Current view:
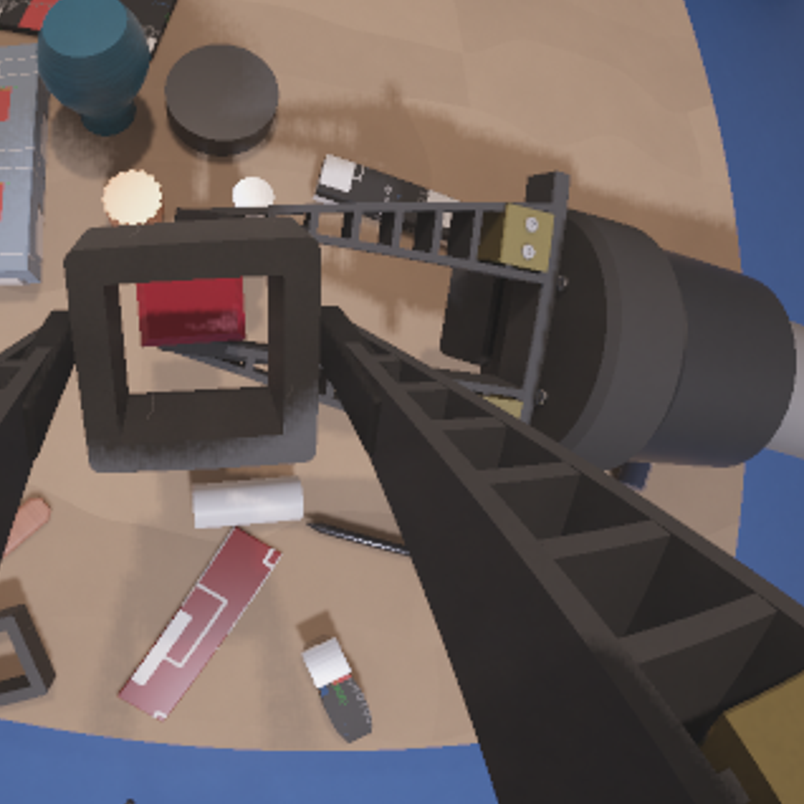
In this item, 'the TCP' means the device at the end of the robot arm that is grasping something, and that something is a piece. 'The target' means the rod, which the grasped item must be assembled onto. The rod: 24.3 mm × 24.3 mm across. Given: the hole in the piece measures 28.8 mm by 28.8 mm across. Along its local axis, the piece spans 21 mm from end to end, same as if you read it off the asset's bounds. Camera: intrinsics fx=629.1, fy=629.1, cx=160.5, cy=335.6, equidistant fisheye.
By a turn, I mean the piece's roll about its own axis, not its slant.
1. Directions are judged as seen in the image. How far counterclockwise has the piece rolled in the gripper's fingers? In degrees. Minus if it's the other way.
2
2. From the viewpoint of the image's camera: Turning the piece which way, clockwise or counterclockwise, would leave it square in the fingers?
clockwise
